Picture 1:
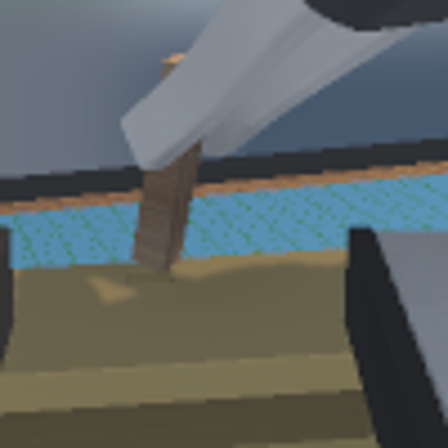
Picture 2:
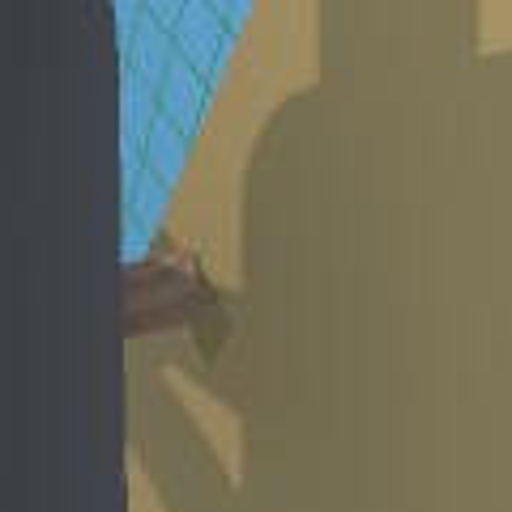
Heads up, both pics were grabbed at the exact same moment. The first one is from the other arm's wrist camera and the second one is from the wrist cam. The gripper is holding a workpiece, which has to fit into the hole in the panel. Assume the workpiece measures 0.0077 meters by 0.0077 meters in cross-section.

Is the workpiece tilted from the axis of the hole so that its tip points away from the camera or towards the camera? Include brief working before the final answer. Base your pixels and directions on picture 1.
If it were straight, the workpiece would be seen about 75° from end-on
It's seen about 66° from end-on
Its tail end leans 75 - 66 = 9° towards the camera, so its tip points away from the camera
Answer: away
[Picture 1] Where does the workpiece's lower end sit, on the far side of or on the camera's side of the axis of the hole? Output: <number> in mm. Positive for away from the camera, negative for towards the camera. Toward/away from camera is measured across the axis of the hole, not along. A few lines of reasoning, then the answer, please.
Picture 1: tip at x=155, y=260, hole at x=150, y=276
Picture 2: tip at x=173, y=289, hole at x=202, y=317
Let g be the gap along the axis, d the offset away from picture 1's camera, and s the offset to the right in picture 1
s ≈ 1.4 mm
In picture 1 it looks 3.3 mm out along the axis: 0.96 g + 0.27 d = 3.3
In picture 2 it looks -3.6 mm across the axis (down is positive): -0.87 d - 0.5 s = -3.6
Solving: g = 2.5 mm, d = 3.3 mm
Answer: 3.3
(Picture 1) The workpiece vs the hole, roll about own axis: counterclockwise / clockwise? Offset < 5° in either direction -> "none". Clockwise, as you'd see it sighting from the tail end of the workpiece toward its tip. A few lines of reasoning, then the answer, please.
Across its tip, its midline runs from x=140, y=253 to x=171, y=266
Matched to the hole, that would run from x=137, y=257 to x=174, y=262
So it's rolled about 33° clockwise
Answer: clockwise
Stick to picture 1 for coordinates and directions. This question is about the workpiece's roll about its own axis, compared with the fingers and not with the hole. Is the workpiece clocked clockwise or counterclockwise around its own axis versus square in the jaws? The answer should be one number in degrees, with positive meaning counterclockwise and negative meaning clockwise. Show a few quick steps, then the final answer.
Across its tip, its midline runs from x=140, y=253 to x=171, y=266
Square in the fingers, that would run from x=144, y=252 to x=167, y=267
So it's rolled about 20° counterclockwise
Answer: 20
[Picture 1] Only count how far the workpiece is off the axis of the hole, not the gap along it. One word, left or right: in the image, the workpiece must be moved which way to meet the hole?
left
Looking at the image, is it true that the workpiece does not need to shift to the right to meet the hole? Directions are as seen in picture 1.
Yes
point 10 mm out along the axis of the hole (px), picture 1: x=147, y=229
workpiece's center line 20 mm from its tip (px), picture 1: x=171, y=171
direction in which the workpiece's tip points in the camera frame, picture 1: [-0.16, 0.90, 0.41]
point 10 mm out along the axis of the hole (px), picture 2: x=120, y=333
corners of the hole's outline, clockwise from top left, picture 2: x=197, y=263, x=230, y=325, x=206, y=371, x=175, y=310
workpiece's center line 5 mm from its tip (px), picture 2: x=139, y=297
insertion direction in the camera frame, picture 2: [0.84, -0.14, 0.52]
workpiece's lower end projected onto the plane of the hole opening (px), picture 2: x=193, y=285
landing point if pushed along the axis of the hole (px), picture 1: x=156, y=271
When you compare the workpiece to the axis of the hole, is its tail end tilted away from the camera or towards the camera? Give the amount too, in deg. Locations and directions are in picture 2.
towards, 15°
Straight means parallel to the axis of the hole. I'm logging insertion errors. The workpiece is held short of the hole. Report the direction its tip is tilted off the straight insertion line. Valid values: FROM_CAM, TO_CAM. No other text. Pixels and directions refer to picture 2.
FROM_CAM
